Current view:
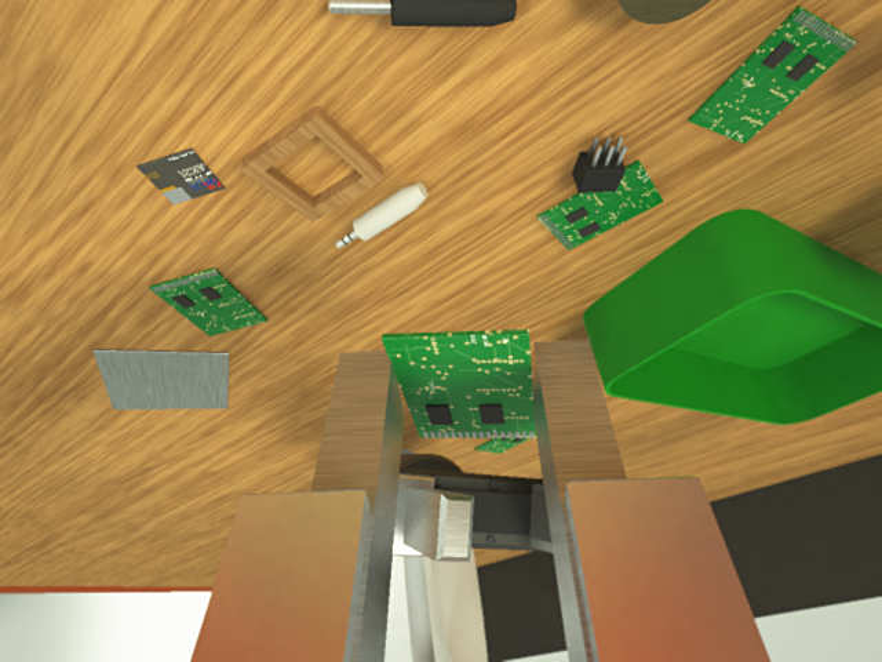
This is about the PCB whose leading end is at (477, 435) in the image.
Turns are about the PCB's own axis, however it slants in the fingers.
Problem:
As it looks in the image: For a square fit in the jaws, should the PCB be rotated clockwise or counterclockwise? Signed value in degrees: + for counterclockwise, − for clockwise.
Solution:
5.0
